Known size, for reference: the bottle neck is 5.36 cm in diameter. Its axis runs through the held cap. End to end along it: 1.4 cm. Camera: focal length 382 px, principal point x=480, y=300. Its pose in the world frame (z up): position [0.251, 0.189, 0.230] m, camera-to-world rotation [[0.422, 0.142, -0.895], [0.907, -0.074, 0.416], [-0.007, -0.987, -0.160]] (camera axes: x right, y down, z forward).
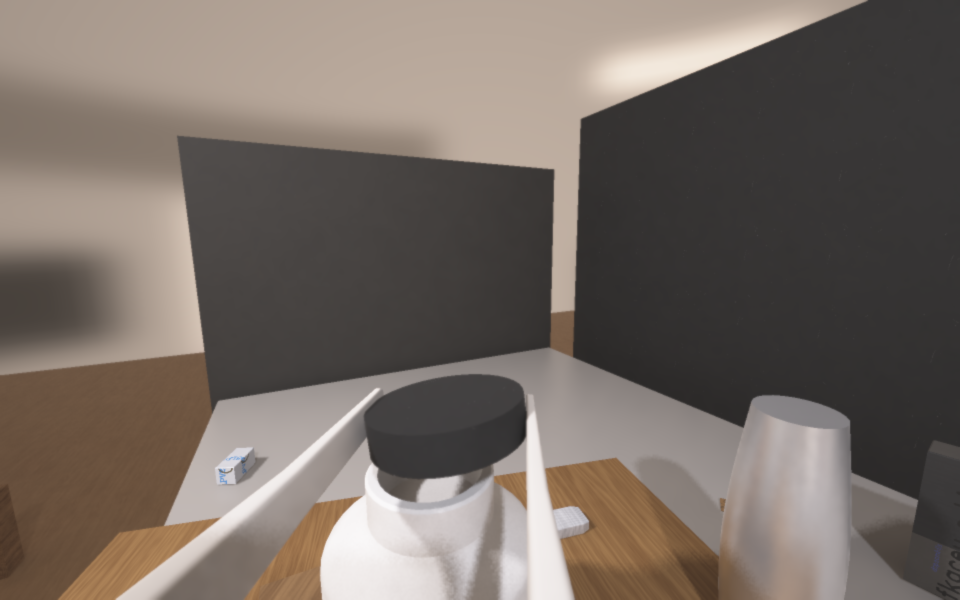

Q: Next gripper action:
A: Tilt the held cap's upper end 6 degrees right and 4 degrees toward the camera, pivoting on its bottom. Move the held cap 8.1 mm left and 12.6 mm away from the camera. Then guide it straight on.

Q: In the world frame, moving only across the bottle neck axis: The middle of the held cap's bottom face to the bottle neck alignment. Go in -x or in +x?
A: -x

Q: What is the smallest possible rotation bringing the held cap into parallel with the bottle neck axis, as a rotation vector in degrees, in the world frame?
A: [-5, 6, 0]

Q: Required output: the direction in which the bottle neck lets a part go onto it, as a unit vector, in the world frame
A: [0.00, 0.00, -1.00]

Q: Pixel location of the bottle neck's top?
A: x=430, y=467

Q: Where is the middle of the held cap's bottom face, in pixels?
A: x=450, y=434

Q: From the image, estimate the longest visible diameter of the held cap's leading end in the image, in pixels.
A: 160

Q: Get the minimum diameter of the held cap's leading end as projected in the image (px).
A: 70

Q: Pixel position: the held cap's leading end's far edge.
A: x=448, y=406

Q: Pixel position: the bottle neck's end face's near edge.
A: x=429, y=509

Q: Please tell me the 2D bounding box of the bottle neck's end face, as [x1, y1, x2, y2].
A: [367, 436, 491, 509]

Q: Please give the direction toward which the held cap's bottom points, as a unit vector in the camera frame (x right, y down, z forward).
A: [0.12, 0.99, 0.10]

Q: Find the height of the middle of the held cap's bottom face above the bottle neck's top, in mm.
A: 21.0

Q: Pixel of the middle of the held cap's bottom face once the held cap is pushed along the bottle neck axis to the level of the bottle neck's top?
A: x=451, y=484
